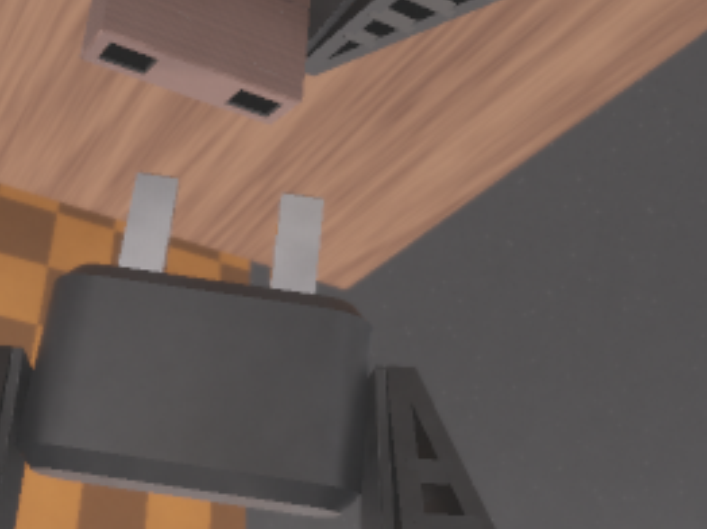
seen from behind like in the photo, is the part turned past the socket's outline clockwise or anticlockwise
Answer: anticlockwise
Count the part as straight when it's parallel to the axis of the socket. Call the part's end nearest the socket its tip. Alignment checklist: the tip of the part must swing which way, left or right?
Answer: left
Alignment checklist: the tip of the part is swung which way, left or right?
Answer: right
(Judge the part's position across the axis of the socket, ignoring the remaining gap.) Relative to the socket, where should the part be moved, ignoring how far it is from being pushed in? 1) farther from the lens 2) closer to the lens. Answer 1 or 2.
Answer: 2
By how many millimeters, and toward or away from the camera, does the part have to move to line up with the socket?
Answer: 3 mm toward the camera.
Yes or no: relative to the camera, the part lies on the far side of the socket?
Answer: Yes
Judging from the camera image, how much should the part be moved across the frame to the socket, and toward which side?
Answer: 8 mm toward the left
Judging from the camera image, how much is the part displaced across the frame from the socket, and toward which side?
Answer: 8 mm toward the right
